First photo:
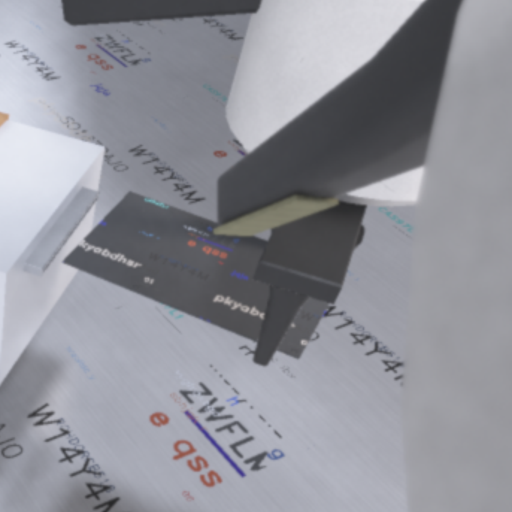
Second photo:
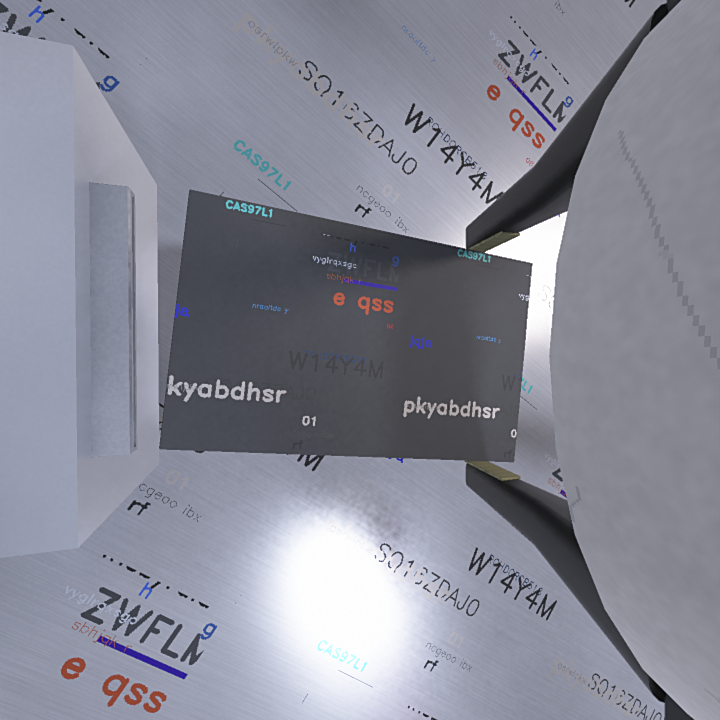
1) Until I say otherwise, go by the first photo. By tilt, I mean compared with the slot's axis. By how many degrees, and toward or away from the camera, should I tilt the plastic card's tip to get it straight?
5.4 degrees, toward the camera.

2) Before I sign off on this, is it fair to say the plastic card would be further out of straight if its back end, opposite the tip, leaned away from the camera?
No

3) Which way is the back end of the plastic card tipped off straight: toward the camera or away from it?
The back end is tipped toward the camera.

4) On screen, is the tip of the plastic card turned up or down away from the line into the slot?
up

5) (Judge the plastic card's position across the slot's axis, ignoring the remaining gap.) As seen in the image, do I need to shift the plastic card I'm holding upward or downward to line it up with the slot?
downward

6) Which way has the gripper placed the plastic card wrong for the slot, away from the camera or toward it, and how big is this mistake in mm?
Toward the camera, 3.5 mm.

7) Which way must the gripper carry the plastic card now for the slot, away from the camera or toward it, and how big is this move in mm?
Away from the camera, 3.5 mm.
